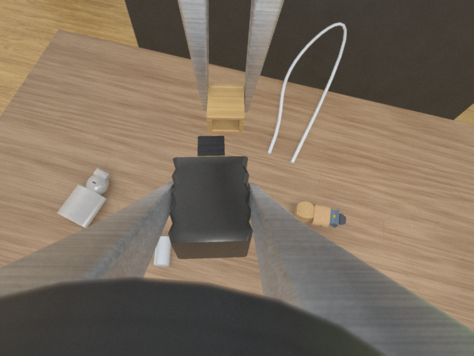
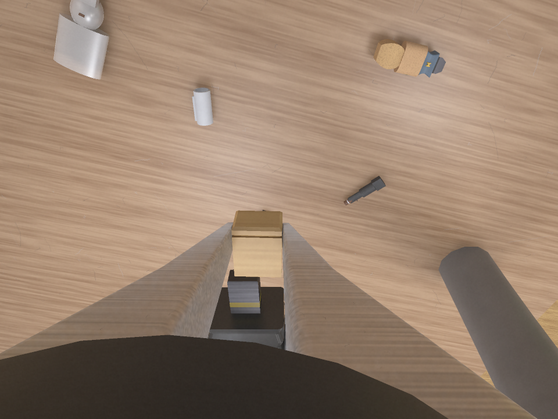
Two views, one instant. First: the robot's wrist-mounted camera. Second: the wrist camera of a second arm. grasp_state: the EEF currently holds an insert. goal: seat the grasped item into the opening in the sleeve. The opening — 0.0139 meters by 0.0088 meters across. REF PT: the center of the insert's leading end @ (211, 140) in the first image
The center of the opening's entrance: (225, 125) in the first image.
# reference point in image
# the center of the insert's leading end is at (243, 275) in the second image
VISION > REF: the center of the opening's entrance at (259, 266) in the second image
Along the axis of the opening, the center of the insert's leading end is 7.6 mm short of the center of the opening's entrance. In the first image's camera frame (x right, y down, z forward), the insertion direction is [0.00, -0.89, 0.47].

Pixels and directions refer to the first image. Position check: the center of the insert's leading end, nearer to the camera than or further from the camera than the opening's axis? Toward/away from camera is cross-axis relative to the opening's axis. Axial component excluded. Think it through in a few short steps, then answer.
The first image: leading end at (211, 140), opening at (225, 125)
The second image: leading end at (243, 275), opening at (259, 266)
Let g be the gap along the axis, d the offset away from the first image's camera, and s the offset to the right in the first image
s ≈ -7.2 mm
In the first image it looks 7.8 mm out along the axis: 0.8 g + 0.6 d + 0.02 s = 7.8
In the second image it looks 3.7 mm out along the axis: 0.77 g - 0.63 d + 0.03 s = 3.7
Solving: g = 7.6 mm, d = 3.1 mm
So: Further

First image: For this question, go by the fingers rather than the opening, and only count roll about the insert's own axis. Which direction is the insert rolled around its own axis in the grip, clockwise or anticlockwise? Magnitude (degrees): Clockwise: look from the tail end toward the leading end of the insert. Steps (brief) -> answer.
Across its leading end, its midline runs from (199, 140) to (223, 140)
Square in the fingers, that would run from (199, 140) to (223, 140)
So it's rolled about 0°
So: 0°

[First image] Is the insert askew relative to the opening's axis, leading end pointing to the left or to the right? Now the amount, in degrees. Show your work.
Leading end at (211, 140)
50 mm back along its center line: (211, 232)
If it were straight, that would be at (207, 232)
The difference has a component of 4.2 px to the right
At about 2.23 px/mm, that's 4.2 / 2.23 = 1.9 mm
Its tail end leans asin(1.9 / 50) = 2° that way, so its leading end points to the left
So: Left, 2°

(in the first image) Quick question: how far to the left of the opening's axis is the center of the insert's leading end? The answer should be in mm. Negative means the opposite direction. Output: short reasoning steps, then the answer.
Leading end at (211, 140), opening at (225, 125)
Gap along the axis ≈ 7.6 mm
Pushed straight in, it lands at (211, 128)
Its miss has a component of 13.6 px to the left
Scale that way ≈ 1.88 px/mm
Offset = 13.6 / 1.88 = 7.2 mm
So: 7.2
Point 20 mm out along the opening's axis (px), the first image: (225, 158)
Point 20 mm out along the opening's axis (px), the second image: (259, 300)
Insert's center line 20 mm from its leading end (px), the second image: (246, 308)
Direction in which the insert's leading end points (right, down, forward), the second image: [-0.03, -0.87, -0.49]
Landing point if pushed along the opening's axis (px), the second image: (242, 261)

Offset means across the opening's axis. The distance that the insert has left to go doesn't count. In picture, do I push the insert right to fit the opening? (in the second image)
Yes

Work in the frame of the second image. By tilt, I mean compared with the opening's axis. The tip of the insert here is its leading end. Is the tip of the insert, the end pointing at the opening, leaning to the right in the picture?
No

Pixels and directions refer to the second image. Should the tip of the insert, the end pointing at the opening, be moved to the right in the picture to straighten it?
Yes
